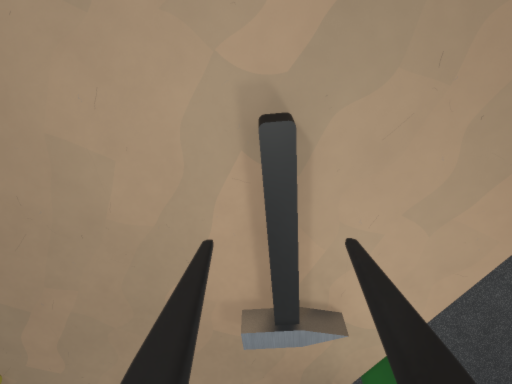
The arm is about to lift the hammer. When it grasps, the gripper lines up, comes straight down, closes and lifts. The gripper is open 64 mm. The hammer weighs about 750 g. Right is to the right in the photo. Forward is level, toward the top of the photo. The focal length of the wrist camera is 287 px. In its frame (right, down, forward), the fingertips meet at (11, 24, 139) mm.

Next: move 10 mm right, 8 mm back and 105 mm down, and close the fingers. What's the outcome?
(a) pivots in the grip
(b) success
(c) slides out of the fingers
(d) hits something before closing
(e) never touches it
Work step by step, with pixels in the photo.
Open fingertips: (242, 166) and (320, 165)
Their height above the table: 11 mm
Way in: clear.
The fingers overlap it by 12 mm from their tips.
Width at the pads: 27 mm
Once gripped, the pads press on it head-on.
Weight: about 750 g
Center of mass: (283, 318), 189 mm horizontally from the middle of where it's gripped
That's more twist than the pads can resist.
Answer: a
